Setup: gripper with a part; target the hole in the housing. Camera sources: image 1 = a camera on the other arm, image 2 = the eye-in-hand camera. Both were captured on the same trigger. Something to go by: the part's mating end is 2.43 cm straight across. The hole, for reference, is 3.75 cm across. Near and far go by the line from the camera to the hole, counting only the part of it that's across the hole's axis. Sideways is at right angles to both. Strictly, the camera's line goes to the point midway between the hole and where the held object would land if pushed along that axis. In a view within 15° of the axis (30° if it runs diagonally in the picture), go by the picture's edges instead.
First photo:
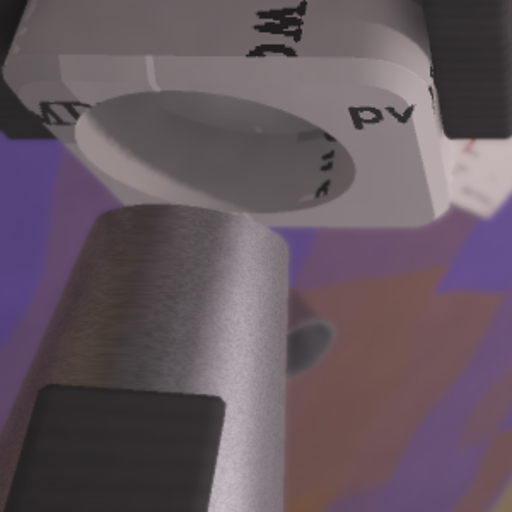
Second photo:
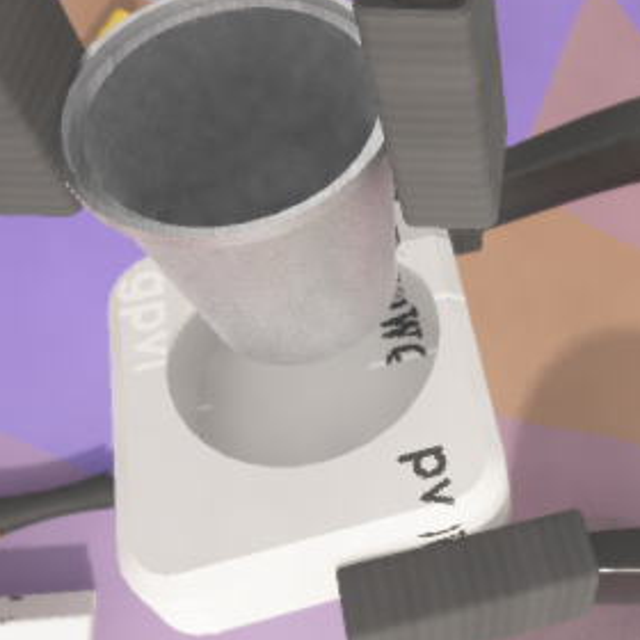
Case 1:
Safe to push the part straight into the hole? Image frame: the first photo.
Yes. It's lined up and straight, so guide it straight in.
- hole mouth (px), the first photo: [221, 160]
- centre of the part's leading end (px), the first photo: [193, 241]
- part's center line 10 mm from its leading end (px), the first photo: [177, 316]
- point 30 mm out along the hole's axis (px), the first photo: [175, 375]
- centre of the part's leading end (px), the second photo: [303, 283]
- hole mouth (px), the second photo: [304, 340]
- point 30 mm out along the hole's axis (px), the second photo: [251, 214]
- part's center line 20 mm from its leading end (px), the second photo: [266, 191]
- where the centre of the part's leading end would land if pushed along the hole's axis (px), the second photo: [323, 334]
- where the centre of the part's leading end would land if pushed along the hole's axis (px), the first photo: [213, 151]

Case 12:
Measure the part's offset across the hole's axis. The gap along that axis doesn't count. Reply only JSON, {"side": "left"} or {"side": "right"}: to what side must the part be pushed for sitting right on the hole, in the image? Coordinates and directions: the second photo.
{"side": "left"}

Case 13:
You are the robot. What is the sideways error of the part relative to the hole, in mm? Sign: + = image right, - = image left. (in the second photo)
+2.7 mm
